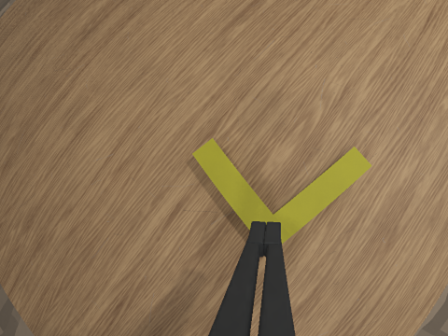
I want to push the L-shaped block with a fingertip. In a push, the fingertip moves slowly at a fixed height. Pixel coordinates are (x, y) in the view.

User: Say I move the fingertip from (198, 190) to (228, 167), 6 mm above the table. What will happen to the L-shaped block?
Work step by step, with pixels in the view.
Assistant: In the view, it goes mostly right.
The center of mass is at (278, 194).
The push's line passes above the center of mass.
Pushing right, above the center of mass, turns it clockwise.
Answer: It slides, and turns clockwise by about 15° (seen from above).
